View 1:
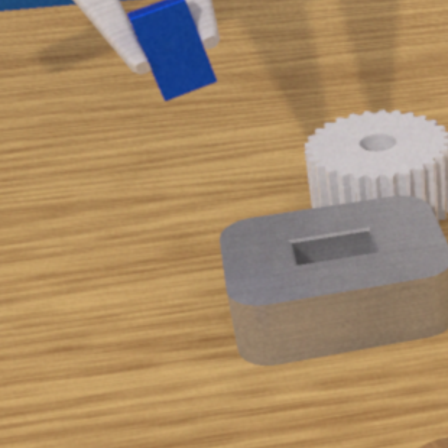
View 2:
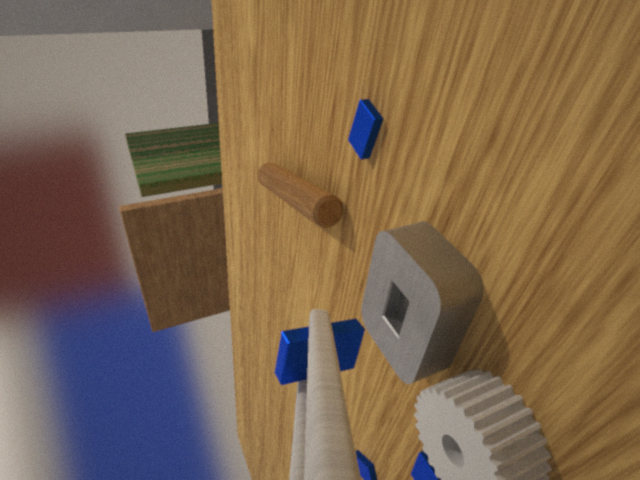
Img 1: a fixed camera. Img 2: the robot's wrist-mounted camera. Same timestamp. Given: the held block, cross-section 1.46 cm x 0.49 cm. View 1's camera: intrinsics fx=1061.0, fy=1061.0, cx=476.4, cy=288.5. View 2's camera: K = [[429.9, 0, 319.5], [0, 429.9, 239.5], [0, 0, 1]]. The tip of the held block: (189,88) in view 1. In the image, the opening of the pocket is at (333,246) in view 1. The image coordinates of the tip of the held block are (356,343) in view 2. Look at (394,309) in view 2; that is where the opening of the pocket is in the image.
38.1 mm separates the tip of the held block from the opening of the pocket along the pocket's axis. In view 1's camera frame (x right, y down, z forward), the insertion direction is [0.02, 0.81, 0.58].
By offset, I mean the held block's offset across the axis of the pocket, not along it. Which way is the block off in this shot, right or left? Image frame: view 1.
It's off to the left.
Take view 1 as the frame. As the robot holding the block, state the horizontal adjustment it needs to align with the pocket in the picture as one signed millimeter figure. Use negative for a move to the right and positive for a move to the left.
-31.0 mm
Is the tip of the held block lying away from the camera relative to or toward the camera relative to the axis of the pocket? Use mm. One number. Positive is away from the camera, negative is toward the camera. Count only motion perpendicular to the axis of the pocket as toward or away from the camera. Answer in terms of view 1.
26.5
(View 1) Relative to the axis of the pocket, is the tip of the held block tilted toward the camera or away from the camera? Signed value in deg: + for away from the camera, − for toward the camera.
2
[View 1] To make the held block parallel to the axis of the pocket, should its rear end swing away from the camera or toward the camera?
away
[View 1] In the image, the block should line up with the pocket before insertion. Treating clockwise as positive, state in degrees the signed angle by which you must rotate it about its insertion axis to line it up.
+9°
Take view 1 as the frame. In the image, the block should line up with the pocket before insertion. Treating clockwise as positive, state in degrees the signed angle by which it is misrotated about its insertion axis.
-9°
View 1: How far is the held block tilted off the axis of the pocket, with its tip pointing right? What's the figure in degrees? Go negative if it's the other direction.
11
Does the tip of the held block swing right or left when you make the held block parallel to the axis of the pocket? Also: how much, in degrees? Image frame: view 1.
left, 11°
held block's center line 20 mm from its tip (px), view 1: (161,19)
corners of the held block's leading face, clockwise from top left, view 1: (161,95), (213,75), (218,82), (165,102)
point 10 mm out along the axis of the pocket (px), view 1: (329,214)
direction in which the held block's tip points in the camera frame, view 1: [0.19, 0.76, 0.63]
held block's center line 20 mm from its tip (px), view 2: (293,356)
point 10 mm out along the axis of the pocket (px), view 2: (374,316)
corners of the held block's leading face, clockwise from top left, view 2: (357,318), (366,328), (355,368), (346,357)
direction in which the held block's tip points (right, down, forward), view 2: [0.88, -0.06, 0.47]
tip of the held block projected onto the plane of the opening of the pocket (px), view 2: (458,307)
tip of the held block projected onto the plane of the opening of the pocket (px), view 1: (213,212)
